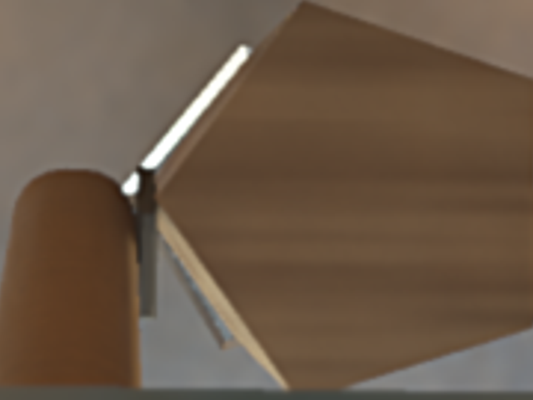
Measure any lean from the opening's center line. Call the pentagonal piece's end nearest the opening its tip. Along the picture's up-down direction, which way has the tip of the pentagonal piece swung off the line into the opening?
Downward
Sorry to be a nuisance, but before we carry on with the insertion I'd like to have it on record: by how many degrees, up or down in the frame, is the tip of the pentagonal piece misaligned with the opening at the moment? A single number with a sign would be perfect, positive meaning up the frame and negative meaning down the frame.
-2°
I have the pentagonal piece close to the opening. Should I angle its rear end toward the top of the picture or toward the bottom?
Bottom
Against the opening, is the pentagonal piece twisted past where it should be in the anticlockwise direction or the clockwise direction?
anticlockwise
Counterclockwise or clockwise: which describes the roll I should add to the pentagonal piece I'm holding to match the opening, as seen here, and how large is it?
Clockwise, 3°.
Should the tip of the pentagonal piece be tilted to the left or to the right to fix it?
The tip should be tilted to the right.
